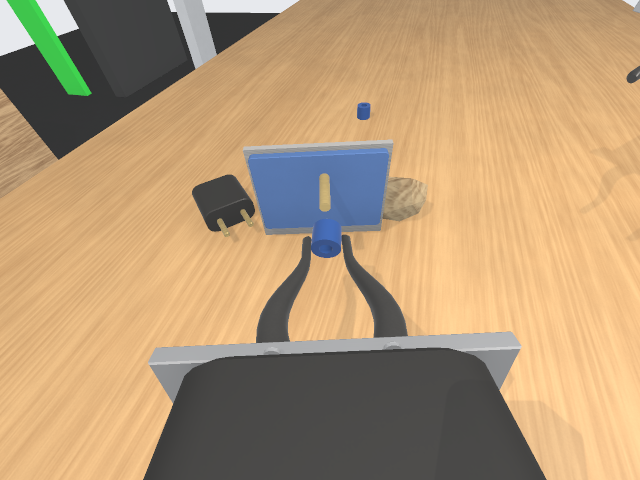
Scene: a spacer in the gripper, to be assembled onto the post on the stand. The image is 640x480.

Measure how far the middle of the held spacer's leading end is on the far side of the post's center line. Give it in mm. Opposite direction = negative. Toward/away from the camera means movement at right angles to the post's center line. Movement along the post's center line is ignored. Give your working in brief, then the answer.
Leading end at [327, 228], post at [325, 207]
Gap along the axis ≈ 15.6 mm
Pushed straight on, it lands at [326, 208]
Its miss has a component of 1.1 px away from the camera
Scale that way ≈ 1.33 px/mm
Offset = 1.1 / 1.33 = 0.8 mm
=> +0.8

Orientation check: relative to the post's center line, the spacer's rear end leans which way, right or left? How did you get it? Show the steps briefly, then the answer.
Leading end at [327, 228]
10 mm back along its center line: [326, 242]
If it were straight, that would be at [327, 242]
The difference has a component of 1.4 px left
At about 1.96 px/mm, that's 1.4 / 1.96 = 0.7 mm
Its rear end leans asin(0.7 / 10) = 4° that way, so its leading end points right
=> Left

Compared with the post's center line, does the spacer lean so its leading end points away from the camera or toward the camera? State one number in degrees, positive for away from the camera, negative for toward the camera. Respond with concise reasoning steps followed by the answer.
Leading end at [327, 228]
10 mm back along its center line: [326, 242]
If it were straight, that would be at [327, 242]
The difference has a component of 0.7 px away from the camera
At about 1.3 px/mm, that's 0.7 / 1.3 = 0.5 mm
Its rear end leans asin(0.5 / 10) = 3° that way, so its leading end points toward the camera
=> -3

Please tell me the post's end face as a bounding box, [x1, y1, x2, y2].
[319, 203, 330, 211]

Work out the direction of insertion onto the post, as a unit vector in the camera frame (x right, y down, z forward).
[0.00, -0.75, 0.66]

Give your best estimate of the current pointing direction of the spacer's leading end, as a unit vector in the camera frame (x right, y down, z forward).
[0.07, -0.78, 0.62]

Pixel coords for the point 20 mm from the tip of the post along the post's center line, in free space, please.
[325, 233]

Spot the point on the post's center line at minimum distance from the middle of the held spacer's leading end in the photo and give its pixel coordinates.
[325, 227]
